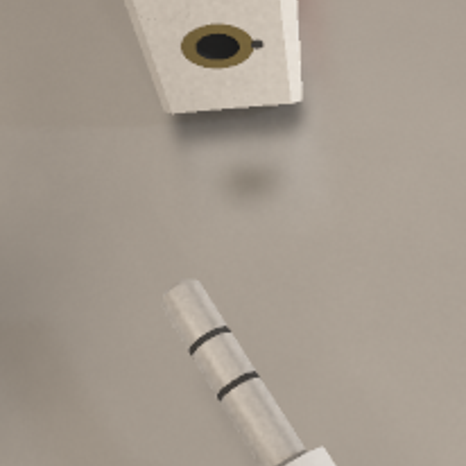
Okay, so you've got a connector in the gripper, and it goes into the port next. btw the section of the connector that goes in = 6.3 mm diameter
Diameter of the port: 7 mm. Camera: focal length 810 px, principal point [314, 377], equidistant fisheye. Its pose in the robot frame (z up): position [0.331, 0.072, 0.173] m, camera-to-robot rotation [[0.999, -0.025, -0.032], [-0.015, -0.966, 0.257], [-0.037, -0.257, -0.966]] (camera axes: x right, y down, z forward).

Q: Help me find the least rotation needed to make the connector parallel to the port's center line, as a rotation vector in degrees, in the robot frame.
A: [-1, 0, -29]

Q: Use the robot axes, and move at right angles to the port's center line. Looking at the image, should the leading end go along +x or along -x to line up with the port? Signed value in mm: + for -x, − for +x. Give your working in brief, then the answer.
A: Move right ≈ 5.6 mm, along [0.98, 0.04, -0.17]
Move to the far side ≈ -4.2 mm, along [-0.17, -0.01, -0.99]
x: 5.6 × 0.98 + -4.2 × -0.17 = 6.2 mm
Answer: -6.2

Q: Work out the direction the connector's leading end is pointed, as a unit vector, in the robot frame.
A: [-0.52, 0.85, 0.02]

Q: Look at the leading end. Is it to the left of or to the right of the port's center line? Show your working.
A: Leading end at [177, 288], port at [217, 46]
Gap along the axis ≈ 39.6 mm
Pushed straight in, it lands at [182, 62]
Its miss has a component of 35.0 px left
Scale that way ≈ 6.27 px/mm
Offset = 35.0 / 6.27 = 5.6 mm
Answer: left

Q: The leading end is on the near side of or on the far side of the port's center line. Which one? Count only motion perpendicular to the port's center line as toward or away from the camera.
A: far side

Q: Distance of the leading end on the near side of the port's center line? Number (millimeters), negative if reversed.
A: -4.2

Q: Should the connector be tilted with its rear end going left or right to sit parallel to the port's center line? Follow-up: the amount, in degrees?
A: 29 degrees left

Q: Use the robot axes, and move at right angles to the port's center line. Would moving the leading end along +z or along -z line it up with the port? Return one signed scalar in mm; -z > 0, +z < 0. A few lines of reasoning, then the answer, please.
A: Move right ≈ 5.6 mm, along [0.98, 0.04, -0.17]
Move to the far side ≈ -4.2 mm, along [-0.17, -0.01, -0.99]
z: 5.6 × -0.17 + -4.2 × -0.99 = 3.2 mm
Answer: -3.2

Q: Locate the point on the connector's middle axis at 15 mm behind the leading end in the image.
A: [231, 375]

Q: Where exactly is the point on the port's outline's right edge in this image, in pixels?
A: [239, 47]

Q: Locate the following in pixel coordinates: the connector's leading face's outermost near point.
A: [176, 282]

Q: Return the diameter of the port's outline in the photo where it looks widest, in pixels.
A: 44

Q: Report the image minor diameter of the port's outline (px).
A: 27

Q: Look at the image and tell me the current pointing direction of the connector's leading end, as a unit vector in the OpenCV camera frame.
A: [-0.54, -0.82, 0.21]
